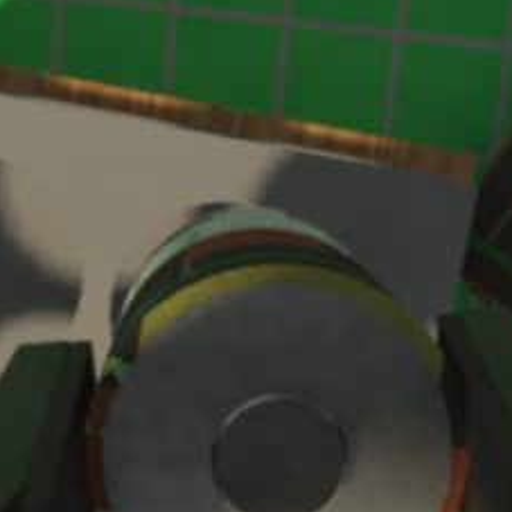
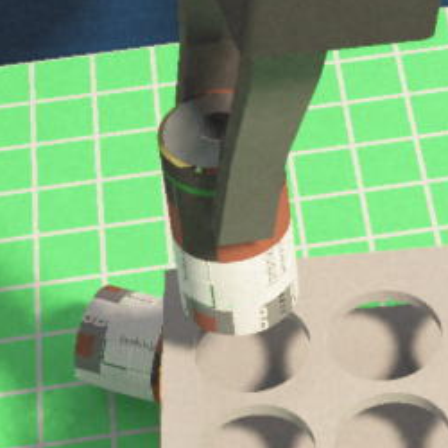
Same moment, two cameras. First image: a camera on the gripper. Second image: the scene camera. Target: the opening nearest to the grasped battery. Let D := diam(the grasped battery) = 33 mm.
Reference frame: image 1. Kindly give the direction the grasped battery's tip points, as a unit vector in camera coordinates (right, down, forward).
[-0.07, -0.19, 0.98]
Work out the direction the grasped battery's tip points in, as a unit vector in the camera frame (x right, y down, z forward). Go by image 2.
[0.05, 0.82, 0.57]
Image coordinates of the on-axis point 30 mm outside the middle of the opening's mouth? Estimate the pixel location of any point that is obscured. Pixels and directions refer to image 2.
[242, 273]
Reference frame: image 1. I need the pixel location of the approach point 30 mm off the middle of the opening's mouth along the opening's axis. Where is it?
[221, 356]
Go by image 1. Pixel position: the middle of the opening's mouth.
[225, 317]
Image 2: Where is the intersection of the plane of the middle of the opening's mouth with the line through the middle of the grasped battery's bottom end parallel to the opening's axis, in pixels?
[246, 337]
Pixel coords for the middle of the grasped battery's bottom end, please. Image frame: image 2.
[240, 292]
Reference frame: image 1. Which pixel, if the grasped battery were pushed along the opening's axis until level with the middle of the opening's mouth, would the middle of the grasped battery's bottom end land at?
[249, 311]
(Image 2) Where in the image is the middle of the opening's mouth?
[251, 346]
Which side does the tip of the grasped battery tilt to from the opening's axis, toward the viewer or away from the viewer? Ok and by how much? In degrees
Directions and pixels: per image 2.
toward, 2°
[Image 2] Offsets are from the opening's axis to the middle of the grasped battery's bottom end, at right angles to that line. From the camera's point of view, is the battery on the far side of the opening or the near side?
The far side
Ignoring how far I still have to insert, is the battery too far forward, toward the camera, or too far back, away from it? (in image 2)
It's too far back.
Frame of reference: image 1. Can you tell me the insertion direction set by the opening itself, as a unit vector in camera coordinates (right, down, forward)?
[-0.03, -0.18, 0.98]
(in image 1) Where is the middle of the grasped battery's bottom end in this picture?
[250, 333]
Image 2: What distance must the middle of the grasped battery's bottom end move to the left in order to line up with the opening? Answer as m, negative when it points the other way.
-0.0012
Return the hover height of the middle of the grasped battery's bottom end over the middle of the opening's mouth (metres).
0.0189 m
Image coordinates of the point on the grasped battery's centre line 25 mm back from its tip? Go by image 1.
[259, 372]
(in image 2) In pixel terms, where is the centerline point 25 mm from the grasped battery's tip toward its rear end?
[231, 228]
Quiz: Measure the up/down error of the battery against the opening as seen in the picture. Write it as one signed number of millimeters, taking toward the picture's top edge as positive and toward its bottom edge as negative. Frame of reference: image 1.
+0.9 mm
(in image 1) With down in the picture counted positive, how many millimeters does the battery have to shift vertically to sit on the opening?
0.9 mm
